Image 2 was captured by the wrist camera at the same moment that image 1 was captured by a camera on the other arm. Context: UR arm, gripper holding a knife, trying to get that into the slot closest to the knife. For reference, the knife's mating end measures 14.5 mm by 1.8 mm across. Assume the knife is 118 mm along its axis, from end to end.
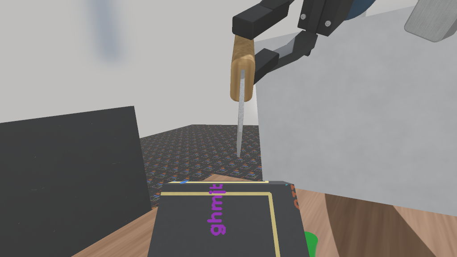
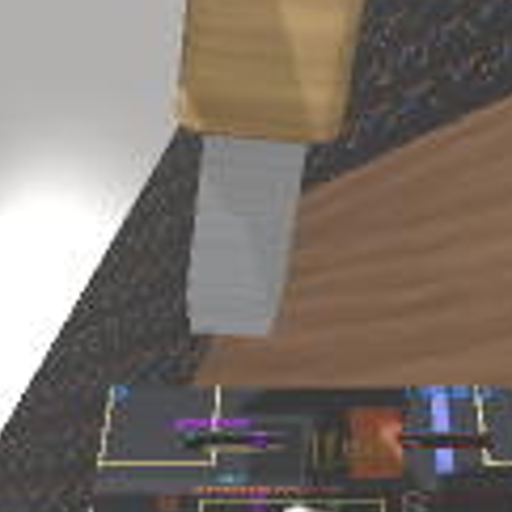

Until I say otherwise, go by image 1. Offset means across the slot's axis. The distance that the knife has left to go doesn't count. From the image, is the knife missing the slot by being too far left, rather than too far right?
No

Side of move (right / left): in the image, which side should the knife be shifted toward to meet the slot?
Left

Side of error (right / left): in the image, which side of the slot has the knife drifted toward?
Right

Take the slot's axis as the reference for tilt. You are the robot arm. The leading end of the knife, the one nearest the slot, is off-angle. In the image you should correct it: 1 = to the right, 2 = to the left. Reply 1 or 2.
1

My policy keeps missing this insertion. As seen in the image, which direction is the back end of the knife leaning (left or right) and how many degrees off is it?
Right, 3 degrees

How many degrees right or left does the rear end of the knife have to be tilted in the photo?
3° left.

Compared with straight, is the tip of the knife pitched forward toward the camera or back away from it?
The tip is pitched forward toward the camera.

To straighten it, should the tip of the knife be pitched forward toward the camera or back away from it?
The tip should be pitched back away from the camera.

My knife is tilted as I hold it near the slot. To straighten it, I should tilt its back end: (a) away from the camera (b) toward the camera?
b
